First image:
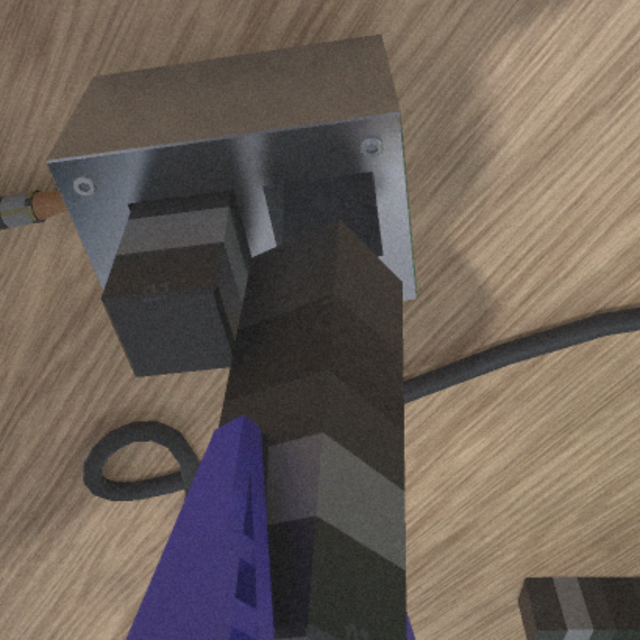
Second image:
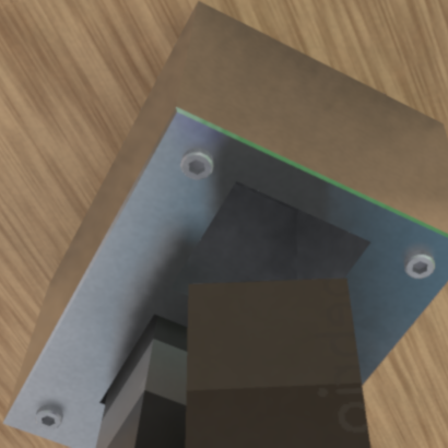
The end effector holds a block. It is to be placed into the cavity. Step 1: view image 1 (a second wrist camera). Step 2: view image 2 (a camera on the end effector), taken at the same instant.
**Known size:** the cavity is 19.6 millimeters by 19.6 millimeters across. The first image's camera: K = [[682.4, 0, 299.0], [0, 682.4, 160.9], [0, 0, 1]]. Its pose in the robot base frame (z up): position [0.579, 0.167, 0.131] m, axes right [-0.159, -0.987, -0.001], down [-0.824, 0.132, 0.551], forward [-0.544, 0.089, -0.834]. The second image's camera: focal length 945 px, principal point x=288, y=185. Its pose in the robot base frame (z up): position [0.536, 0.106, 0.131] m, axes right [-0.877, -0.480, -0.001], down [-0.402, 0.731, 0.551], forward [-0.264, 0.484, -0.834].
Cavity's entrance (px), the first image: x=325, y=222
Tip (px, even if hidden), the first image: x=327, y=265
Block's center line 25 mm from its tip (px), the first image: x=315, y=403
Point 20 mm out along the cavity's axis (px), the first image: x=328, y=301
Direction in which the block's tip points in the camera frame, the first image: [0.10, -0.67, 0.73]
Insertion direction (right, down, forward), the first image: [0.00, -0.55, 0.83]
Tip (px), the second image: x=268, y=325
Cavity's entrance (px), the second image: x=268, y=265
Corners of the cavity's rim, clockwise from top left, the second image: x=236, y=181, x=371, y=242, x=297, y=340, x=170, y=288
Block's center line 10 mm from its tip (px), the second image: x=272, y=394
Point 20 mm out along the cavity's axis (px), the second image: x=265, y=374
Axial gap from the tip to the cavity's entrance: 11.6 mm
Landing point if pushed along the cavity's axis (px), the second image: x=269, y=265
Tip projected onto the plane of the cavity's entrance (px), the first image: x=325, y=222
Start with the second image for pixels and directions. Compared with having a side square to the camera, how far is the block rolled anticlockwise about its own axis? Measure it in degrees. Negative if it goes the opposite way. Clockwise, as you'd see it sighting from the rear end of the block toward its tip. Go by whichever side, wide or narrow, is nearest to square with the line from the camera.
-1.9
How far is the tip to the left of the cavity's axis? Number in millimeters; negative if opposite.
-0.1
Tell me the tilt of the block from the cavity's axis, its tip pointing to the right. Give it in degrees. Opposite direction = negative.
-4.0
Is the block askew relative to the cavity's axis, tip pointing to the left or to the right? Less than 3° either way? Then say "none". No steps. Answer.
Left
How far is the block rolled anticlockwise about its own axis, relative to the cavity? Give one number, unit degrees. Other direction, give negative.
+28.3
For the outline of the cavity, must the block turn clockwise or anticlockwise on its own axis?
Clockwise
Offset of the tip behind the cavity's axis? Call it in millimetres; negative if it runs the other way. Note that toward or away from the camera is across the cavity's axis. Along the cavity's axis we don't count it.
0.0
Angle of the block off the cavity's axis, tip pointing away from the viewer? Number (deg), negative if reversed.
-9.9
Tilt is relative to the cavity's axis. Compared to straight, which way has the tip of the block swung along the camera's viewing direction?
Toward the camera
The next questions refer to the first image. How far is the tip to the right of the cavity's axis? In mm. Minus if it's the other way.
0.0
